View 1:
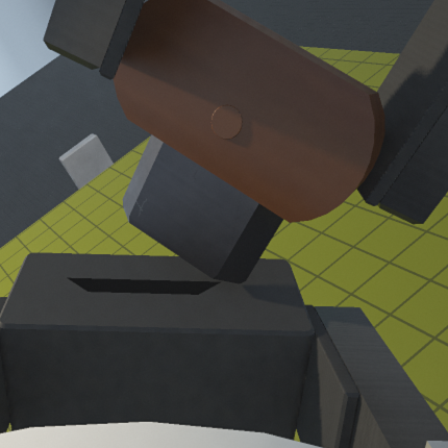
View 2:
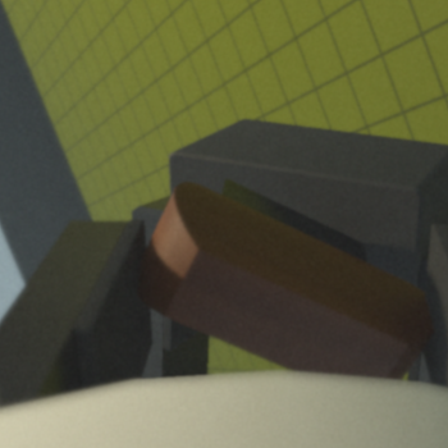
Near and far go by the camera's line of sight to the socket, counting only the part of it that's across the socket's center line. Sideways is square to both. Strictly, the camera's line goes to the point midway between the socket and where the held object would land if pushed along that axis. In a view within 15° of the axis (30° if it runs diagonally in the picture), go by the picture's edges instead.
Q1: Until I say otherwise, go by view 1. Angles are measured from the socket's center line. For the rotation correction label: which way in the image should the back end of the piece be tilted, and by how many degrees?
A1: Left, 23°

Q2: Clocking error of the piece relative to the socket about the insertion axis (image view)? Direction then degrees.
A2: CW 26 deg

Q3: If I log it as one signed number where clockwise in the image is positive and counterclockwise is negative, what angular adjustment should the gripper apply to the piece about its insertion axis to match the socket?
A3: -26°

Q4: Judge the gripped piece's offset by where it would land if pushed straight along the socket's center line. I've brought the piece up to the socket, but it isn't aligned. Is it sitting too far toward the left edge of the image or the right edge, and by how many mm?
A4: The right edge, 6 mm

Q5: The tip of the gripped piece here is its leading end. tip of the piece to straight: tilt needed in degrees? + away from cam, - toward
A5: -2°

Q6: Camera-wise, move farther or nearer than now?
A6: Nearer

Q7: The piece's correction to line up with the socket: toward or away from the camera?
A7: Toward
